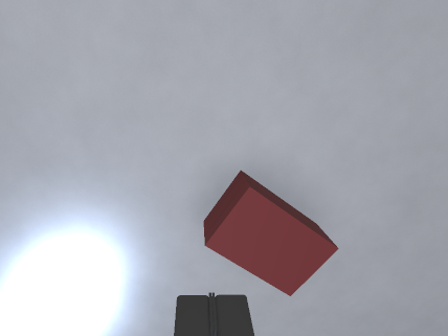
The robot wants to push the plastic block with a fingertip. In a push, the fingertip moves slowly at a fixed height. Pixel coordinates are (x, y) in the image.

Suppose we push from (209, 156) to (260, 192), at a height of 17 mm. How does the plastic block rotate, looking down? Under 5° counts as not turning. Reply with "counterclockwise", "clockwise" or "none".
clockwise
